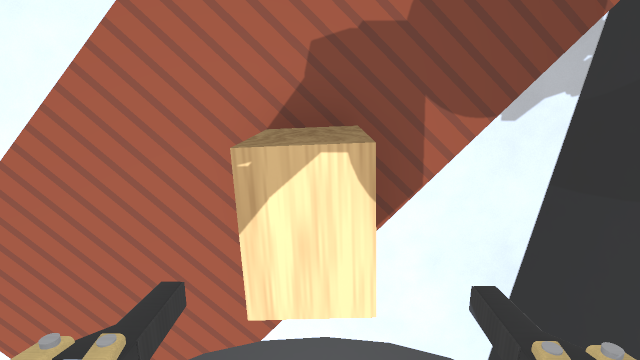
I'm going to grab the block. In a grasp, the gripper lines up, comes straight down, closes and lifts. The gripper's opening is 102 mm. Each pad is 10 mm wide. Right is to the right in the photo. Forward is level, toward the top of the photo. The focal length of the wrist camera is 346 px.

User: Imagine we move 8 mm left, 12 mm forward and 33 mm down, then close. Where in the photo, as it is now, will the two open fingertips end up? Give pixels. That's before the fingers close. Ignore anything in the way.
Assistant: (194, 229) and (424, 231)

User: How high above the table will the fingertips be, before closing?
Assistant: 84 mm

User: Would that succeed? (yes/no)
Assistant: yes
